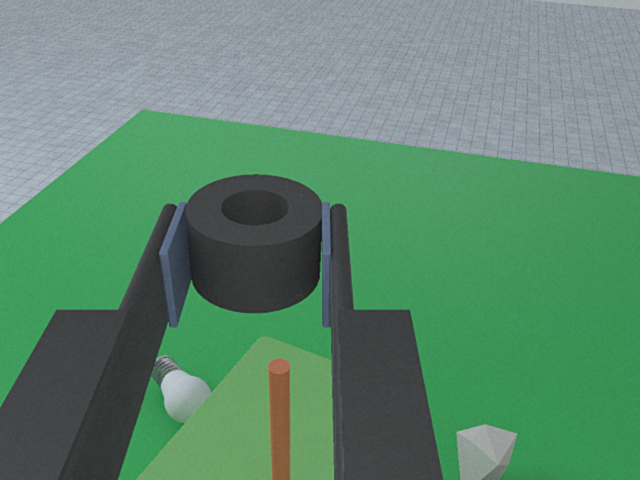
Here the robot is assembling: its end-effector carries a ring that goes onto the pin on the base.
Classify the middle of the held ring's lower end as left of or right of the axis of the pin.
Left
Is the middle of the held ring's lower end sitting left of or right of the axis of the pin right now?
Left
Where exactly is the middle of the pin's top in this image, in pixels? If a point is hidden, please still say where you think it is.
(279,366)
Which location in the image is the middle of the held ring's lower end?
(256,272)
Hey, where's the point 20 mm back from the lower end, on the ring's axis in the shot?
(255,211)
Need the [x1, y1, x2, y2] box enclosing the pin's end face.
[268, 358, 290, 373]
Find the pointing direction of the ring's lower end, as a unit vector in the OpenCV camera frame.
[-0.04, 0.83, 0.56]
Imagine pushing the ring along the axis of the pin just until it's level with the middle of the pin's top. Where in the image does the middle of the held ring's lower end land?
(259,367)
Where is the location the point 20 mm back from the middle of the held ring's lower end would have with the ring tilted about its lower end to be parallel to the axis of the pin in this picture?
(253,211)
